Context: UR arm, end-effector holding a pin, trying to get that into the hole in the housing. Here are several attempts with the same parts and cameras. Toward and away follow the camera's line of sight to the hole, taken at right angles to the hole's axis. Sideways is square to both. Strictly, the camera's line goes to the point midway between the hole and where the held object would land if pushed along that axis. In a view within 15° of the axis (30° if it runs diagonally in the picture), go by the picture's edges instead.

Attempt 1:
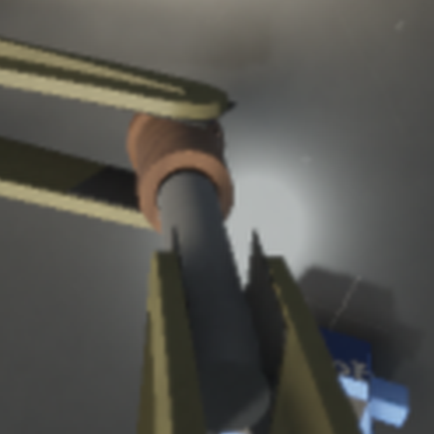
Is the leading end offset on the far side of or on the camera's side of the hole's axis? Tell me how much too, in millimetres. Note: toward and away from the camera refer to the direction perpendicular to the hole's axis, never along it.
0 mm
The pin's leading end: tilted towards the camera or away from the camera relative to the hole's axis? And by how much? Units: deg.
0.1° away
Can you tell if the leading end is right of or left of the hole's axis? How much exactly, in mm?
0 mm
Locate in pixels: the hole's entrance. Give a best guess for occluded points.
(187, 196)
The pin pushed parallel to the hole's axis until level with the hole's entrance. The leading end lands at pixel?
(186, 196)

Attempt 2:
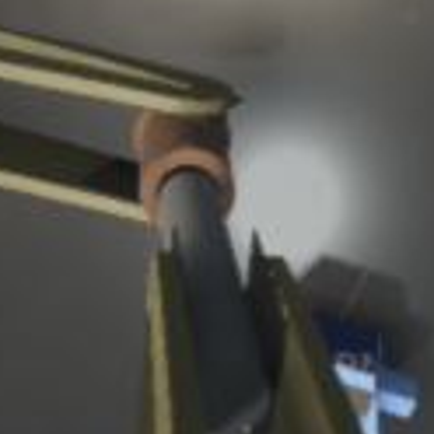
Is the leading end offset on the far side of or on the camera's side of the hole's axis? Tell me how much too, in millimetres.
0 mm
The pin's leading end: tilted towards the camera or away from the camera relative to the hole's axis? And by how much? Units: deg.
1.6° away
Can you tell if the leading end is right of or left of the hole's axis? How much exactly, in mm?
0 mm
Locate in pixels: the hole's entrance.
(188, 194)
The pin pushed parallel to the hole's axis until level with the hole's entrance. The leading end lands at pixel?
(188, 193)

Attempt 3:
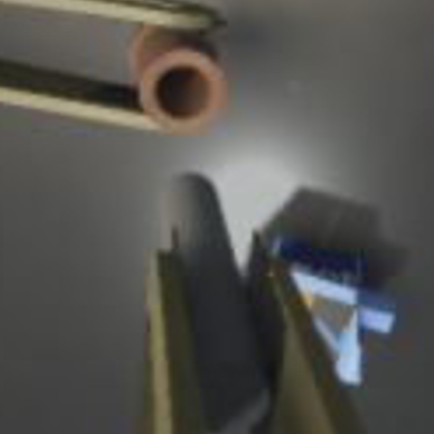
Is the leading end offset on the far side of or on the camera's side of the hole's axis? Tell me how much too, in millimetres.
12 mm to the far side
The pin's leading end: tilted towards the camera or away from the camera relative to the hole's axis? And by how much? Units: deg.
0.0°
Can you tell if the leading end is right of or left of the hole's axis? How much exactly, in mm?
4 mm left
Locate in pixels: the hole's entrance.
(182, 92)
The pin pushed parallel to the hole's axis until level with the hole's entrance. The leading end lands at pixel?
(177, 147)

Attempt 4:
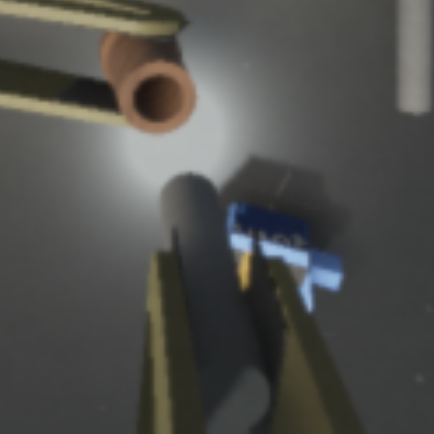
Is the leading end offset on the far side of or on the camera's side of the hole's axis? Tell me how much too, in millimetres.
0 mm
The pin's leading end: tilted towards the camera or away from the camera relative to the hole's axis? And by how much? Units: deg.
7.2° away
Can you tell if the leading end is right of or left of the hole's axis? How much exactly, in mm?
2 mm left
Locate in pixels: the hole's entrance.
(158, 98)
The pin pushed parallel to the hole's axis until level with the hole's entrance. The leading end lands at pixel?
(152, 103)
